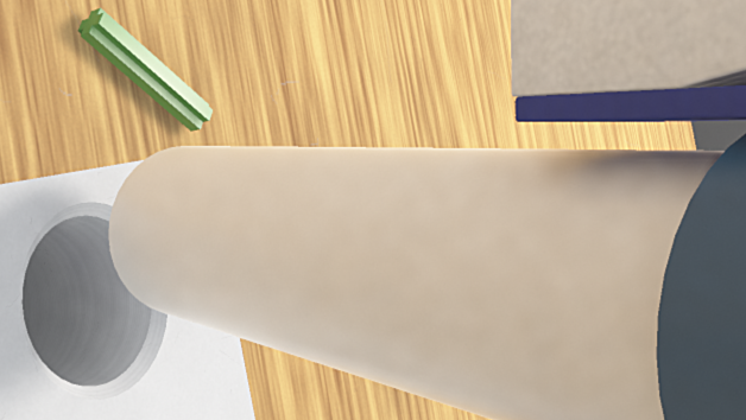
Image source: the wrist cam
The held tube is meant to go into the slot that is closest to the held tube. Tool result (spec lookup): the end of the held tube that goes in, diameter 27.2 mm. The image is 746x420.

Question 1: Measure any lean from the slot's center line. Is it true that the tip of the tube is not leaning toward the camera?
Yes
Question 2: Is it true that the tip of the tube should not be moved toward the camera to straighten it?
No
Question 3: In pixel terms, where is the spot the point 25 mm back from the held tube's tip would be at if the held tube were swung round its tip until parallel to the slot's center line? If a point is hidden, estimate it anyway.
(305, 213)
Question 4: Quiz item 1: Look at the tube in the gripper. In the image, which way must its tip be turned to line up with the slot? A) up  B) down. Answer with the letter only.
B
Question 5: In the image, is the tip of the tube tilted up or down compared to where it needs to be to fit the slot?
up
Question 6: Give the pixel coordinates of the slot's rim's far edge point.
(159, 291)
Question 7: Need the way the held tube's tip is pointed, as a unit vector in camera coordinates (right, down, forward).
[-0.45, 0.00, 0.89]
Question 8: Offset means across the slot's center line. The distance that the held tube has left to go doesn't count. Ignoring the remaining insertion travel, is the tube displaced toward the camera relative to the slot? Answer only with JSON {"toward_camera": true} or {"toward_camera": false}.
{"toward_camera": false}
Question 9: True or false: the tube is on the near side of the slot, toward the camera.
False
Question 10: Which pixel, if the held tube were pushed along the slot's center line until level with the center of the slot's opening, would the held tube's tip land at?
(131, 236)
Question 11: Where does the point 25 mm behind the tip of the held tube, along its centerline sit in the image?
(268, 243)
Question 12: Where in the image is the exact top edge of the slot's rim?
(90, 214)
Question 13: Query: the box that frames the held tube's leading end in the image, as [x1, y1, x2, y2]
[114, 154, 246, 305]
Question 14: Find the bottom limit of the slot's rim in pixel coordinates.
(106, 385)
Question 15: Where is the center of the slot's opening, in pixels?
(98, 299)
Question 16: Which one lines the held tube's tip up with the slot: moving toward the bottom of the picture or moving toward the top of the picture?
down
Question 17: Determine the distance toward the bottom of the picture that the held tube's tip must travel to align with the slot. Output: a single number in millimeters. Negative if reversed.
9.8
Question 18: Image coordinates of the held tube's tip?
(182, 229)
